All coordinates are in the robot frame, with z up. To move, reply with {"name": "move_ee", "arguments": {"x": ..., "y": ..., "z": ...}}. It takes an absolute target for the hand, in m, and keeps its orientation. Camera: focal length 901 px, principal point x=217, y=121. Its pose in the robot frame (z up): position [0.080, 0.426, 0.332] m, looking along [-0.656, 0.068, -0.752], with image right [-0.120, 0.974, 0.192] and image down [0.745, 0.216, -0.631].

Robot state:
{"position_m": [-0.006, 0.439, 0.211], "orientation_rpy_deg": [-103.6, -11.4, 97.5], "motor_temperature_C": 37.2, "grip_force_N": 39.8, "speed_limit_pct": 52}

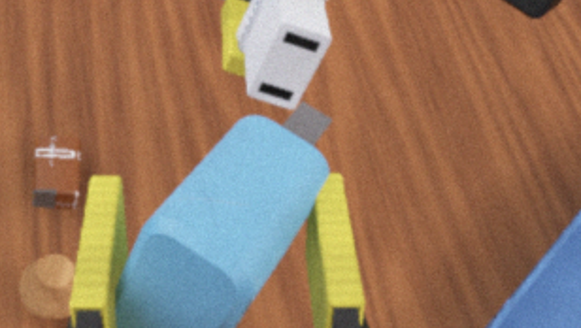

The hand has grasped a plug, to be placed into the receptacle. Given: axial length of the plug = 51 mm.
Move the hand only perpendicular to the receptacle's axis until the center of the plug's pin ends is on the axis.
{"name": "move_ee", "arguments": {"x": -0.006, "y": 0.438, "z": 0.212}}
